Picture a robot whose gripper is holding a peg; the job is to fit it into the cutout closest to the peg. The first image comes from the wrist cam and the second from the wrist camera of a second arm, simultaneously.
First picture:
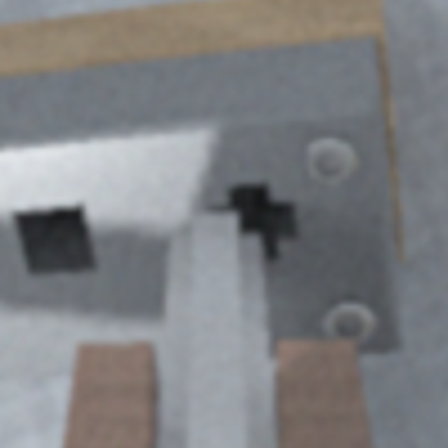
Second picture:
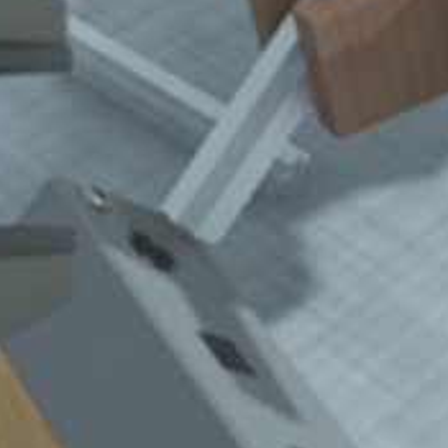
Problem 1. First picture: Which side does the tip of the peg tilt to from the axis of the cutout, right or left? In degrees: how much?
left, 7°
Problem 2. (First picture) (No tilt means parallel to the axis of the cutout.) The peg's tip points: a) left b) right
a
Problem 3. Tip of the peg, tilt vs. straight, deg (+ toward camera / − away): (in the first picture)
-2°
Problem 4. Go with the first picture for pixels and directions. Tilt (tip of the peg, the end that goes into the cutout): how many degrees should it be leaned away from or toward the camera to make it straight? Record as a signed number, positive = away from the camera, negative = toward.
-2°
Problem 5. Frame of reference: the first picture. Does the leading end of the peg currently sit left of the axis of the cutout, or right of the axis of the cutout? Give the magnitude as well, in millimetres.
left, 3 mm
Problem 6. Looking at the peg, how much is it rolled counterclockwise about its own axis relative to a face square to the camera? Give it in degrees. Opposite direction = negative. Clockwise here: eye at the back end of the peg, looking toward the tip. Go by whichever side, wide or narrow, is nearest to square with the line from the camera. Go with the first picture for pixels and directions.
0
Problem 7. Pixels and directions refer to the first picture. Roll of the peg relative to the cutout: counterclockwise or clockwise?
clockwise
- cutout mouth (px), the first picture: (253, 223)
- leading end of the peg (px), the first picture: (215, 251)
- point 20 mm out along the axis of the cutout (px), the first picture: (235, 313)
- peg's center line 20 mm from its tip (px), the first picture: (216, 348)
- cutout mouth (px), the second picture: (151, 251)
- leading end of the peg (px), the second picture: (189, 227)
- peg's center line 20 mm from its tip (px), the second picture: (261, 118)
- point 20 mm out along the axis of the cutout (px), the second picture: (230, 153)
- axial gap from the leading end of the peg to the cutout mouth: 8 mm
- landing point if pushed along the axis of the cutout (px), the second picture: (158, 264)
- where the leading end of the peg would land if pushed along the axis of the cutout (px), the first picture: (223, 220)
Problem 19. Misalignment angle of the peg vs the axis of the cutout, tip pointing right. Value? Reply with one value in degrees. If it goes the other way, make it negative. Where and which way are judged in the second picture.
5
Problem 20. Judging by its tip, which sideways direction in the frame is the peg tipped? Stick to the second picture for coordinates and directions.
Right
